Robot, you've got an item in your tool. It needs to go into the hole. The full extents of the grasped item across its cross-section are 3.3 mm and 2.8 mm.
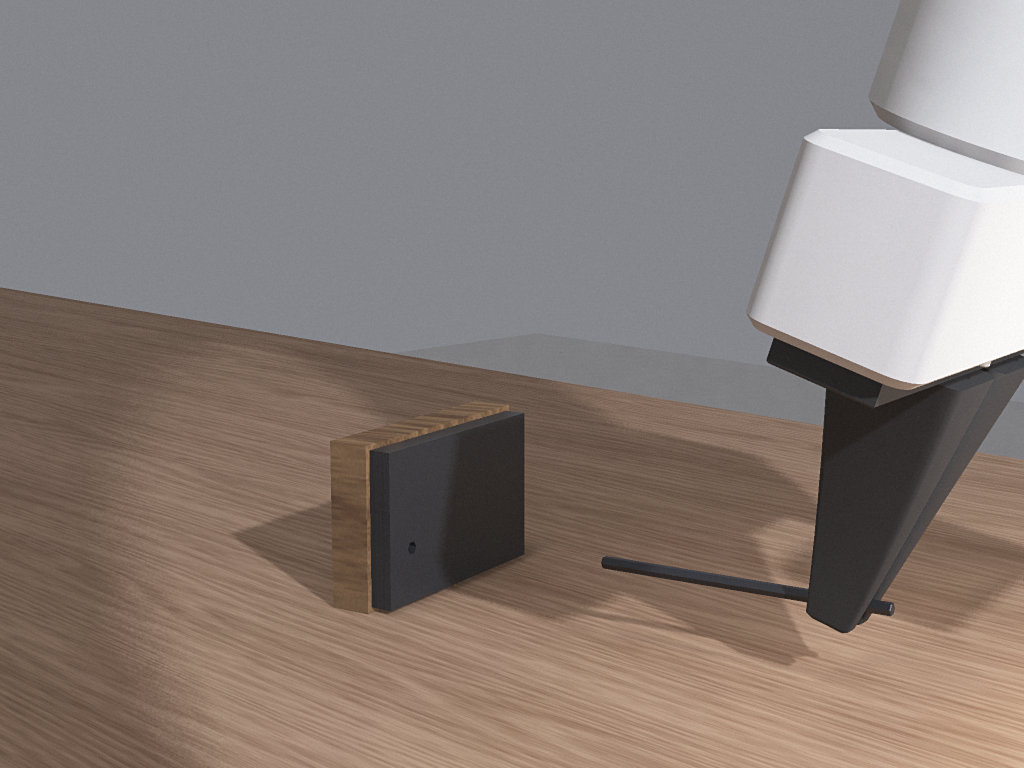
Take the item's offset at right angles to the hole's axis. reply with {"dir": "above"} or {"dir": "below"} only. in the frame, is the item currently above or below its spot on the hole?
{"dir": "above"}
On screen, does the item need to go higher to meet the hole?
No
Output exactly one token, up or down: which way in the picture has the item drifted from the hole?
up
